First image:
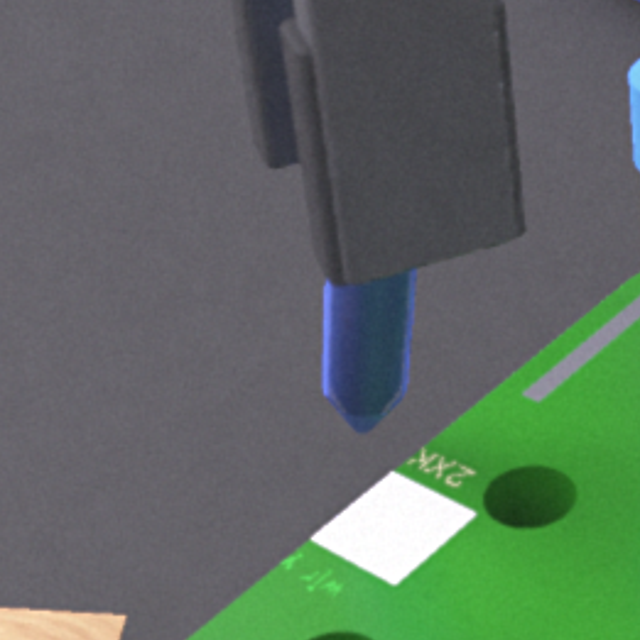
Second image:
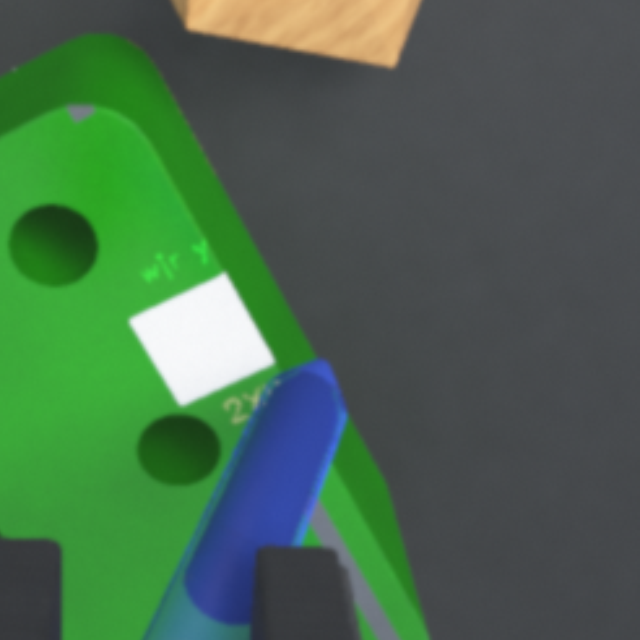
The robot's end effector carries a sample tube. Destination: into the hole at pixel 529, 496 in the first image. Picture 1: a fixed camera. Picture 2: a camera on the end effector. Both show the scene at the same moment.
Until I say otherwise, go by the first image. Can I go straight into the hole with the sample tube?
Not yet. Swing the sample tube's tail end 7° left and 17° to the far side, pivoting on its tip. Shift the sample tube 20.7 mm right and 14.1 mm to the near side. Then guide it straight in.
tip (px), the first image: [362, 425]
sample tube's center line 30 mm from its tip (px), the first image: [370, 286]
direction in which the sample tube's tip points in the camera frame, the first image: [-0.10, 0.71, 0.70]
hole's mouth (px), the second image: [178, 450]
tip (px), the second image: [320, 368]
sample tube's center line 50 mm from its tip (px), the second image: [213, 620]
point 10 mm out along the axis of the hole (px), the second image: [179, 491]
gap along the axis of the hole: 4.0 mm
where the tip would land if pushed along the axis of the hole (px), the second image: [317, 353]
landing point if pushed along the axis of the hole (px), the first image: [365, 448]
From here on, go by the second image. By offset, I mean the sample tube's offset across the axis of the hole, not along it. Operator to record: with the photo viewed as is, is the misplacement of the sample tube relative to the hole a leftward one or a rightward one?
Rightward
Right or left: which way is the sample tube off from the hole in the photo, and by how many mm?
Right, 21.0 mm
